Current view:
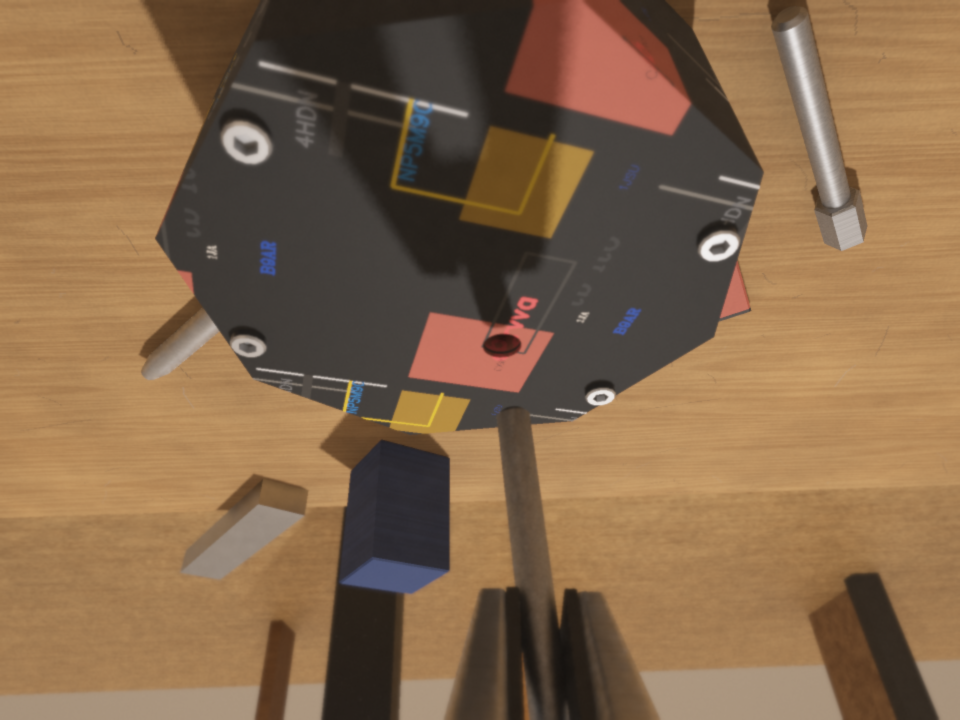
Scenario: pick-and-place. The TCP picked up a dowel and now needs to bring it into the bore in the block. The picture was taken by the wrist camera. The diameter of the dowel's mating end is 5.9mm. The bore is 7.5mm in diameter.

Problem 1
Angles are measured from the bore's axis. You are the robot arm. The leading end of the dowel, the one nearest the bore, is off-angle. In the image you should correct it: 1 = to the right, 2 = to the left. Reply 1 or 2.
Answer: 1
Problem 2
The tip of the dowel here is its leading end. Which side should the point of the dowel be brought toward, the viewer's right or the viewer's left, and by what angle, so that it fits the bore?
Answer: The viewer's right, 3°
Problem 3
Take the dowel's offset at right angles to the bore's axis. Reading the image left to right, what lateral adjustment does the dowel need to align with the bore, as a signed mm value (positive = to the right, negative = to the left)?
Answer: -1.1 mm
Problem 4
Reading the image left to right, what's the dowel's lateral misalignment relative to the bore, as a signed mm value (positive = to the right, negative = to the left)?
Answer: +1.1 mm
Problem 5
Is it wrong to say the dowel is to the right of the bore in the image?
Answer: No
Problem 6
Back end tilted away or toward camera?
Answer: away
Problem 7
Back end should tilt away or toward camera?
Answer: toward
